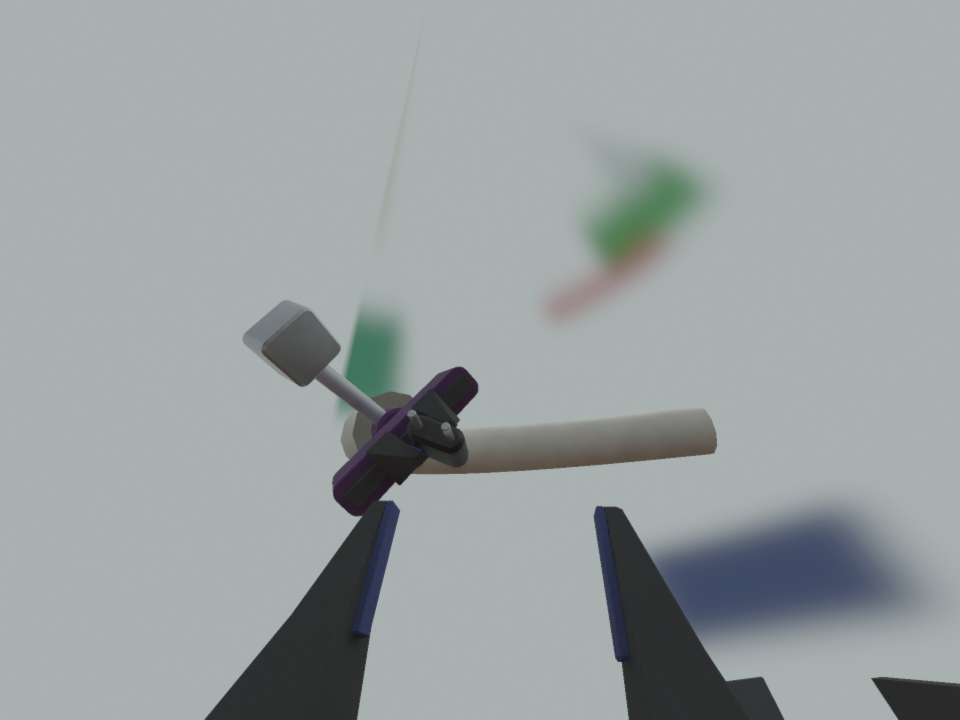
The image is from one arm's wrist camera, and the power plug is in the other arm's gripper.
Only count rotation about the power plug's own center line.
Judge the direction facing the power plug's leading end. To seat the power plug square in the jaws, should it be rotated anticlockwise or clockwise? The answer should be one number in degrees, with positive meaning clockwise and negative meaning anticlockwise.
18

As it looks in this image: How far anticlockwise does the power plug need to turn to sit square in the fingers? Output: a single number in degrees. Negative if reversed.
-18

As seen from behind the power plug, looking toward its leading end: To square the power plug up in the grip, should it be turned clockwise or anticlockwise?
anticlockwise
